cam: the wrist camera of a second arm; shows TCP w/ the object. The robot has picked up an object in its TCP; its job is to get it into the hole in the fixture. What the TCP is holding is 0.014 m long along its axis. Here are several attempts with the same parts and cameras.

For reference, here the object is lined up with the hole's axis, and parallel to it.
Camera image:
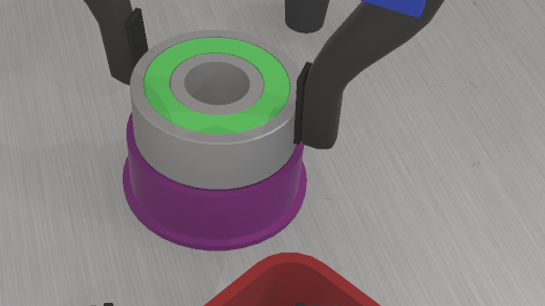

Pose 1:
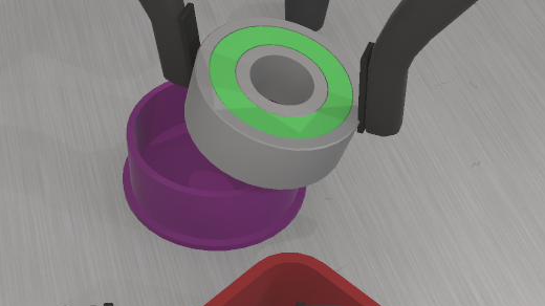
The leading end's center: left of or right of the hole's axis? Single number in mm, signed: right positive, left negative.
11.5

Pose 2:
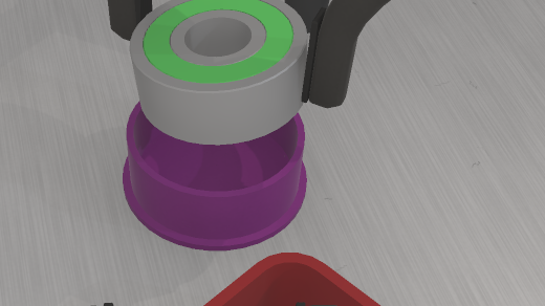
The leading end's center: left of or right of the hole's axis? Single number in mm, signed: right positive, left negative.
1.4

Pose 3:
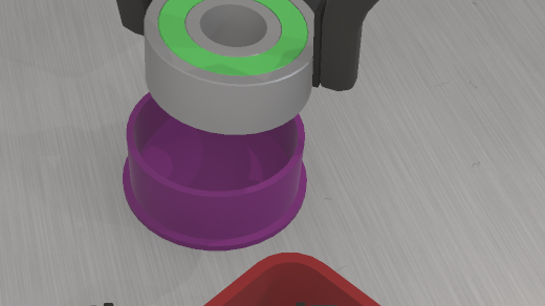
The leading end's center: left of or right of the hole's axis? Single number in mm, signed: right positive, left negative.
2.7

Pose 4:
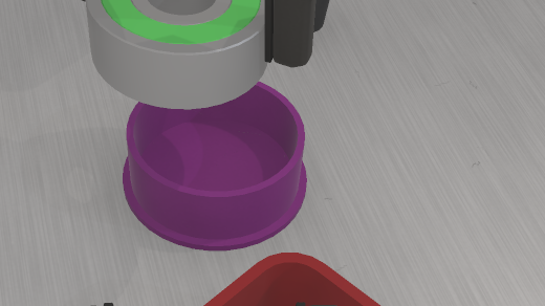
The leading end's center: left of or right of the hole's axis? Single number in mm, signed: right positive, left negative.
-7.9

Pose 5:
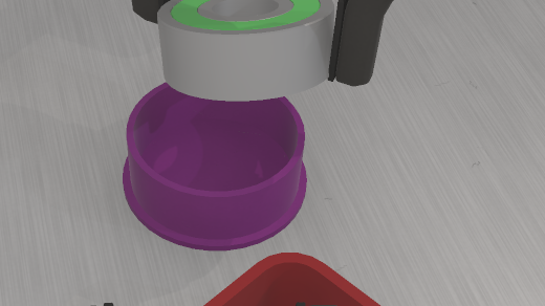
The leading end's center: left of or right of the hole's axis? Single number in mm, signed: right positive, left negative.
6.9
